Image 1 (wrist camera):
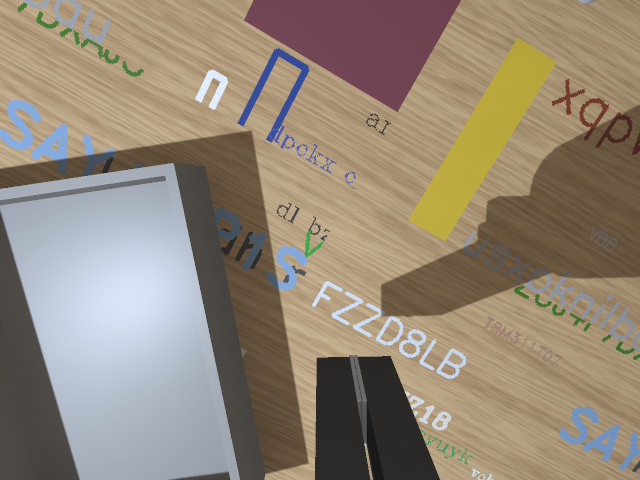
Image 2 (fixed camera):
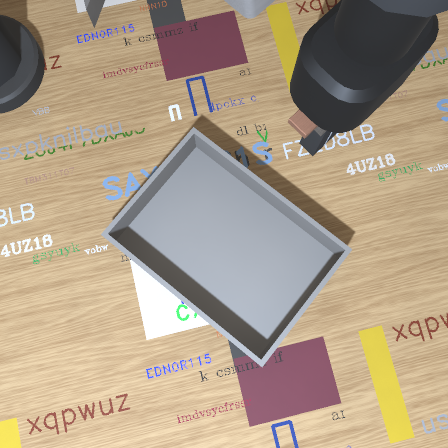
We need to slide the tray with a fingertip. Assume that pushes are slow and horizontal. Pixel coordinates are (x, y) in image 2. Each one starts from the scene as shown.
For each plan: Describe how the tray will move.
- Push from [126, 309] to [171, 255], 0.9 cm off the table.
It slides, and turns clockwise by about 15° (seen from above).
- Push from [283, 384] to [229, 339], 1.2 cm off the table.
It slides, and turns clockwise by about 10° (seen from above).
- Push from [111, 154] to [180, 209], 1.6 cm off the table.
It slides along with almost no turn.
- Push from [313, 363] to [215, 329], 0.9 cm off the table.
It slides, and turns clockwise by about 25° (seen from above).
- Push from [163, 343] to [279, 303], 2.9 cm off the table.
It slides, and turns counterclockwise by about 35° (seen from above).
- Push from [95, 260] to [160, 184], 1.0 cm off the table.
It slides, and turns clockwise by about 35° (seen from above).
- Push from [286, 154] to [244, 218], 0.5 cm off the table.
It slides along with almost no turn.
